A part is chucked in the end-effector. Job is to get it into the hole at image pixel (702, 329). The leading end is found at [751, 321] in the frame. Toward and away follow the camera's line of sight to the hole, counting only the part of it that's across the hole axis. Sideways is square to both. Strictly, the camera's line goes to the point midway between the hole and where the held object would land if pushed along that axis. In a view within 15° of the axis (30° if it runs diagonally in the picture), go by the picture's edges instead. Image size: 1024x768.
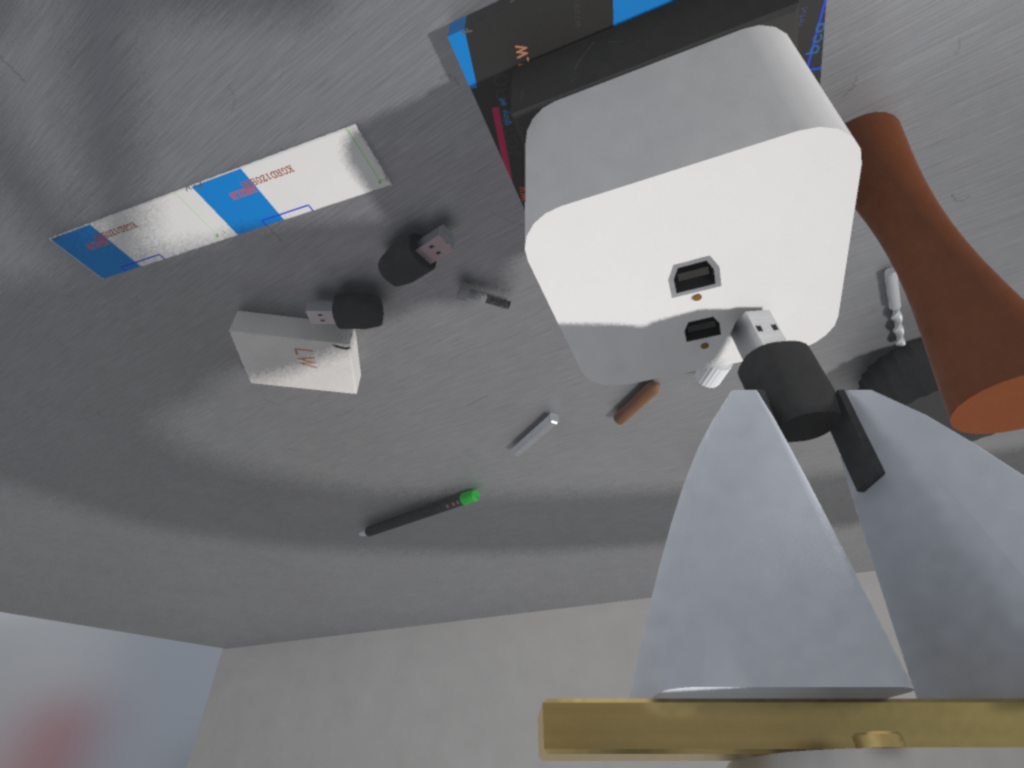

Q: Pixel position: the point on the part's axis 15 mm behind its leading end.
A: [777, 370]
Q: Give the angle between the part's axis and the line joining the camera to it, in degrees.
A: 53°
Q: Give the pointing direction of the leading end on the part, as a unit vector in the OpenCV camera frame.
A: [-0.10, -0.79, 0.61]
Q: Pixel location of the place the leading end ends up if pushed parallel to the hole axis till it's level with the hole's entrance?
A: [749, 316]
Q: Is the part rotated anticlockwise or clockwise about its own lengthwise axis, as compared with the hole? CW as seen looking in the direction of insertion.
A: clockwise
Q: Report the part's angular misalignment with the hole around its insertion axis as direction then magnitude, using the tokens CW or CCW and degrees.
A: CW 22
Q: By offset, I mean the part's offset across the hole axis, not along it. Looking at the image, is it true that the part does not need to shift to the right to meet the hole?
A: Yes
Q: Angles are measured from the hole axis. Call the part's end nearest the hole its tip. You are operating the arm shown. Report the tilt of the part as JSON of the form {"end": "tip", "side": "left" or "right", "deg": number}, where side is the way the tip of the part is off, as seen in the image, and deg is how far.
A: {"end": "tip", "side": "left", "deg": 7}
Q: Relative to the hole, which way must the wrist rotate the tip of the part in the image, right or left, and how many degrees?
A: Right, 7 degrees
